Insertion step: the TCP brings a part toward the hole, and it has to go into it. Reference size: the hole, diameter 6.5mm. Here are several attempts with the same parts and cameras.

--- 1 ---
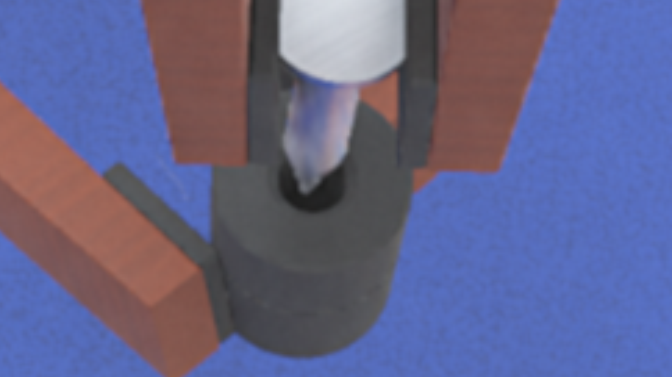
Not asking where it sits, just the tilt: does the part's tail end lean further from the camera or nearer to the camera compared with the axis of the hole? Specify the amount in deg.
5° further
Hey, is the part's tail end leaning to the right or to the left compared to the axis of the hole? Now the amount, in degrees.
2° right
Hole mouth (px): [312, 176]
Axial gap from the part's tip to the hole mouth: 0.2 mm

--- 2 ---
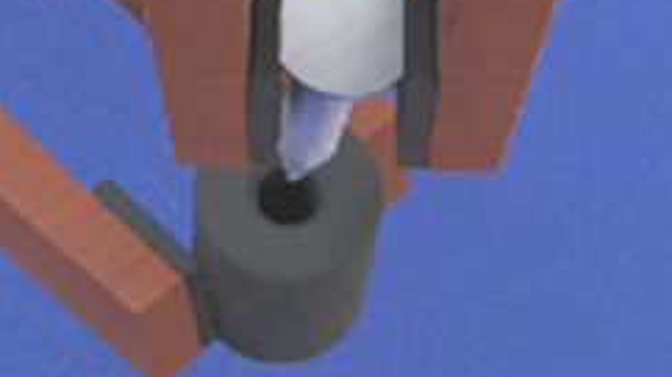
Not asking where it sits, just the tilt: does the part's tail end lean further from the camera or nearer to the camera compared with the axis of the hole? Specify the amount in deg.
1° further
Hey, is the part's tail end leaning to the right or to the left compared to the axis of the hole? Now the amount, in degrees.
5° right
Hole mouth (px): [289, 191]
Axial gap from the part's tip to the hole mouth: 11.6 mm

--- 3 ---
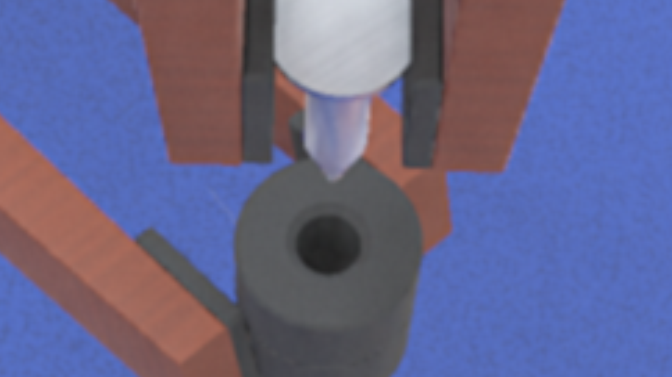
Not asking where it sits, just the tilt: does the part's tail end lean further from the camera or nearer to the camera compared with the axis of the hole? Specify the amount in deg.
0°
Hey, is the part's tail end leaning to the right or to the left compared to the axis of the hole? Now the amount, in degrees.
0°
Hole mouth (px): [328, 241]
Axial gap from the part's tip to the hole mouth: 14.7 mm

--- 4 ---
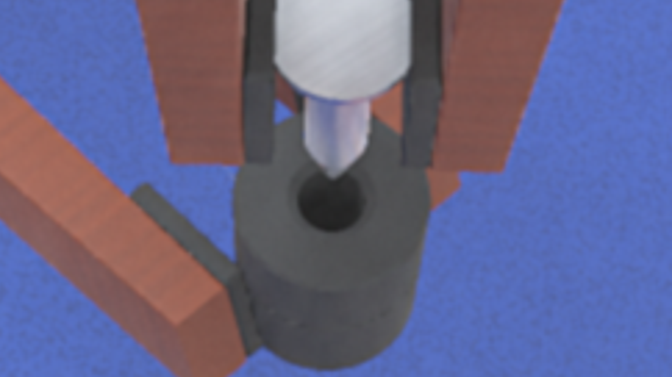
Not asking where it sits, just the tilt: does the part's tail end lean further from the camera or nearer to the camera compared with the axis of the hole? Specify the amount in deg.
0°
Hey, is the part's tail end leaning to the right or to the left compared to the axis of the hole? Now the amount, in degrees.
0°
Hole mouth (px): [331, 196]
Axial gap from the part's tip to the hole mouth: 4.6 mm

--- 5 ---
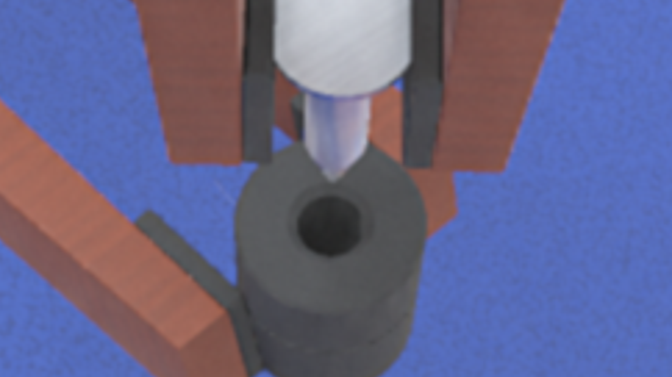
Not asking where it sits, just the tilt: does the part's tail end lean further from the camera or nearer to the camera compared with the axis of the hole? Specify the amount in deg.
0°
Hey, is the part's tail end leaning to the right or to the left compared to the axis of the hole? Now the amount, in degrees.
0°
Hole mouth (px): [330, 222]
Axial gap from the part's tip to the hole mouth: 10.1 mm

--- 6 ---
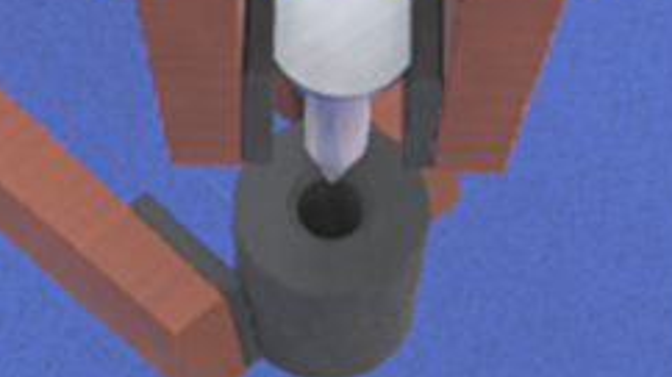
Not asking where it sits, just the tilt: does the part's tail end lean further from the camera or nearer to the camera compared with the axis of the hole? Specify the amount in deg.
0°
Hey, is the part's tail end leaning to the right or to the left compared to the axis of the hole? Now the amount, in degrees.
0°
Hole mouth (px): [331, 204]
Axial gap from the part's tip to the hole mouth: 5.0 mm

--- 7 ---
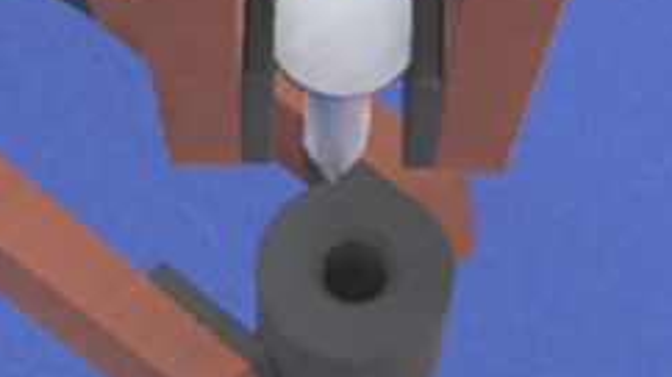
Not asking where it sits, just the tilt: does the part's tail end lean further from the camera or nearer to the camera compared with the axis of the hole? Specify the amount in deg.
0°
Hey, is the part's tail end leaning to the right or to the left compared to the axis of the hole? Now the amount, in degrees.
0°
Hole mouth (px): [355, 268]
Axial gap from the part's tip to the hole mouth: 6.2 mm

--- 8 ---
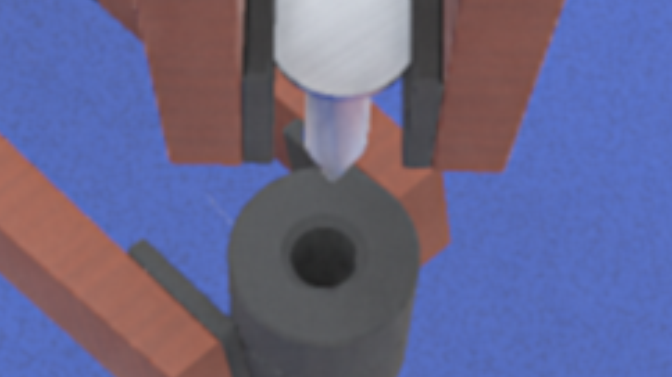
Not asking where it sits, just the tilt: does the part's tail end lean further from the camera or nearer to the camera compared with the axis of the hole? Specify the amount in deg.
0°
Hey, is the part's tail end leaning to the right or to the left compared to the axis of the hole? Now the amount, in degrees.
0°
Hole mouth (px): [324, 253]
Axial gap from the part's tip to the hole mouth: 11.4 mm
